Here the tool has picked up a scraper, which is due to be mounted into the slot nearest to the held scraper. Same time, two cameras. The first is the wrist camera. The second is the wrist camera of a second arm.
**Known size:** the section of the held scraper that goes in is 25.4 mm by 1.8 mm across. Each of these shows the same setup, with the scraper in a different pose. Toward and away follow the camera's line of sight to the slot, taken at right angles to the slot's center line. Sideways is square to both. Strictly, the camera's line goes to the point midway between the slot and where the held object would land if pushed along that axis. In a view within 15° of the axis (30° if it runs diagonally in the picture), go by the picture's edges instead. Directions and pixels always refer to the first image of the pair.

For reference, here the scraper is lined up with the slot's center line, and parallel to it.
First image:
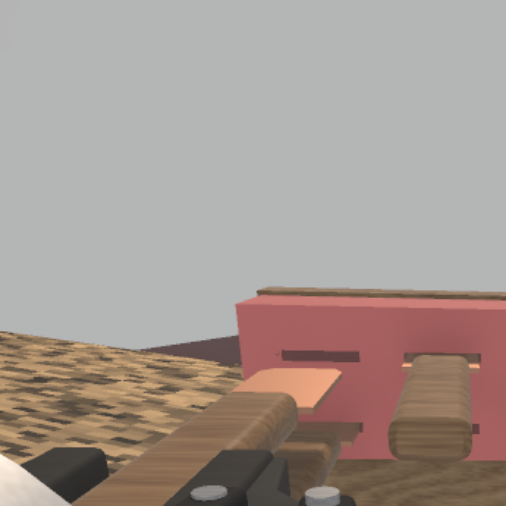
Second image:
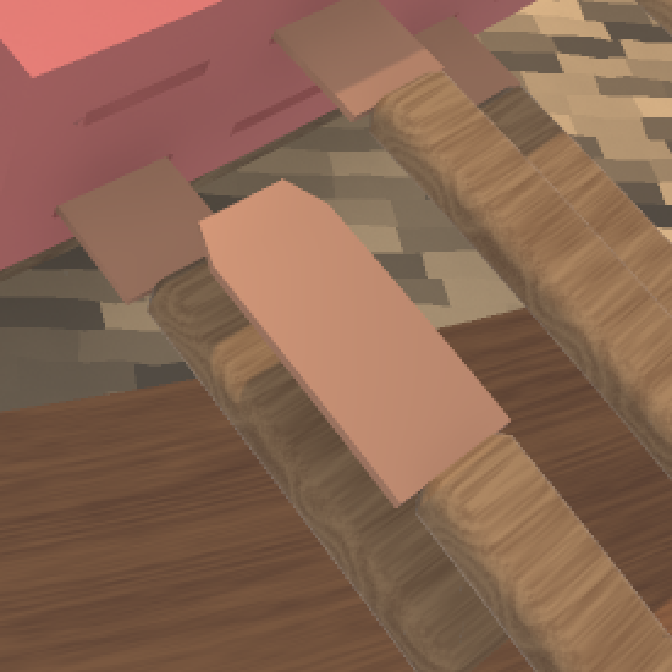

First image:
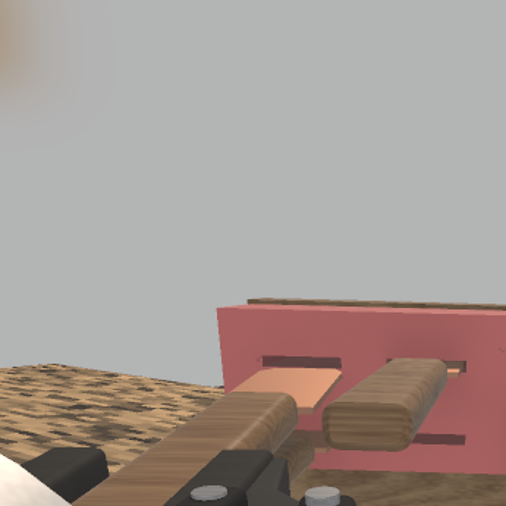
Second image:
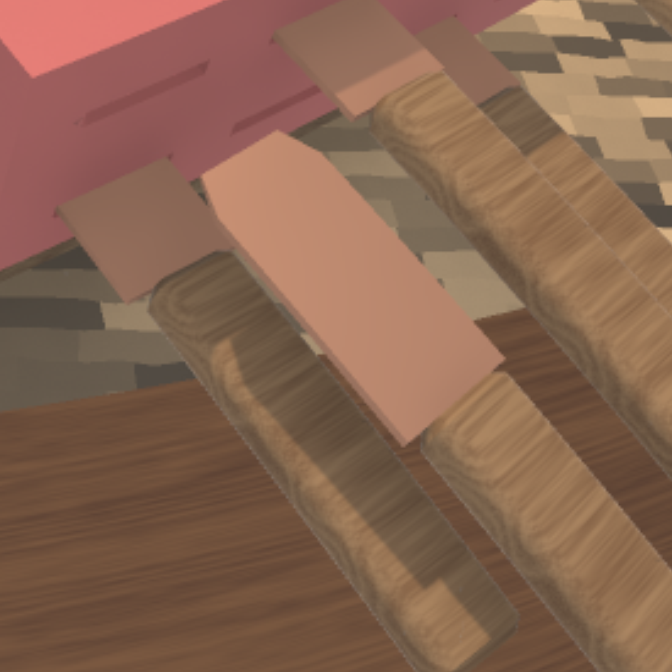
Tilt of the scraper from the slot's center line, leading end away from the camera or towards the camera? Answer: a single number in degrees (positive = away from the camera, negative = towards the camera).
2
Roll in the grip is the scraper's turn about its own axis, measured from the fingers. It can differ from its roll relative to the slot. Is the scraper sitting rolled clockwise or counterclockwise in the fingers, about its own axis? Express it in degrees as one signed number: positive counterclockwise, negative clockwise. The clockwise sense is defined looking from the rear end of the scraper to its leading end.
0
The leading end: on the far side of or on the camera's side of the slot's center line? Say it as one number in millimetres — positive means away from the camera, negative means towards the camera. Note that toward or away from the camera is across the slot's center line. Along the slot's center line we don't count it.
-5.8
